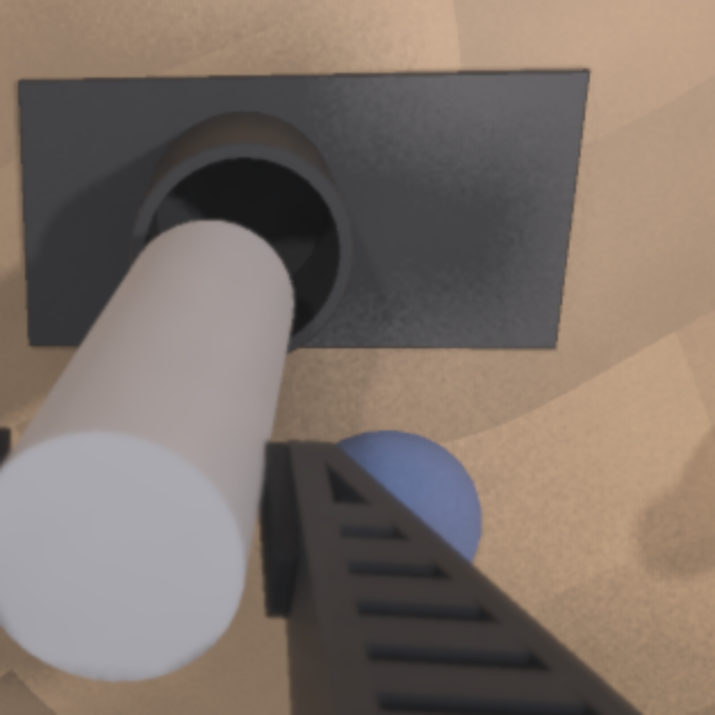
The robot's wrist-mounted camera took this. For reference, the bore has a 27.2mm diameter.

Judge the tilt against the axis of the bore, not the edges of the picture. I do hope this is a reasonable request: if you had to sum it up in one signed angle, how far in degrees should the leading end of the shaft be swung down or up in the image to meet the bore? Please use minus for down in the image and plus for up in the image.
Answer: -2°
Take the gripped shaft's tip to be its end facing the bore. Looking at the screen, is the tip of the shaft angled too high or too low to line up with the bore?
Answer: Too high
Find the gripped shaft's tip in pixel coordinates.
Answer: [208, 305]
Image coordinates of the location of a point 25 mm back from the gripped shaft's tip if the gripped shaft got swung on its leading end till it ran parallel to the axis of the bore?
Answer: [204, 357]
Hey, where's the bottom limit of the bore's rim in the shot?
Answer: [236, 351]
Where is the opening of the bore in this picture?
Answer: [240, 257]
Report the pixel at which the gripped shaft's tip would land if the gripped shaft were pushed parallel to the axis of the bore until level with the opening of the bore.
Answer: [209, 284]
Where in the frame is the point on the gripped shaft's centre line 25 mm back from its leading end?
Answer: [184, 363]
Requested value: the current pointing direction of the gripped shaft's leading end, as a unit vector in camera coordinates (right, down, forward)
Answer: [0.20, -0.41, 0.89]
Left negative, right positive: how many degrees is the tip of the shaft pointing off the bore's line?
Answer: 5°
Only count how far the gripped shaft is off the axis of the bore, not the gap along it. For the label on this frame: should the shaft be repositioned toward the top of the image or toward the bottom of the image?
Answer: Top
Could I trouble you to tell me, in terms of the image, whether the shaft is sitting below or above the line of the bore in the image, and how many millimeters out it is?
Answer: Below, 4 mm
